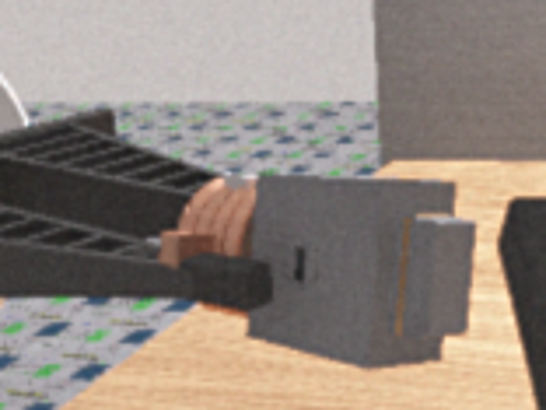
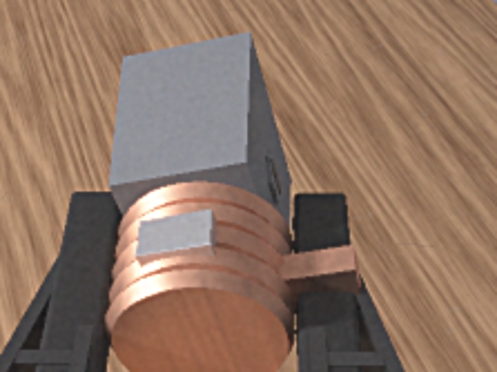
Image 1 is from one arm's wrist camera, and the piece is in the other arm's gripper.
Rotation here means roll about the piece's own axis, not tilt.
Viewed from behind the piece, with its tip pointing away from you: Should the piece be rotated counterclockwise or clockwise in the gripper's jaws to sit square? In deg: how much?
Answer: clockwise, 13°

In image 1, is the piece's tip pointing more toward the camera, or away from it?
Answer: toward
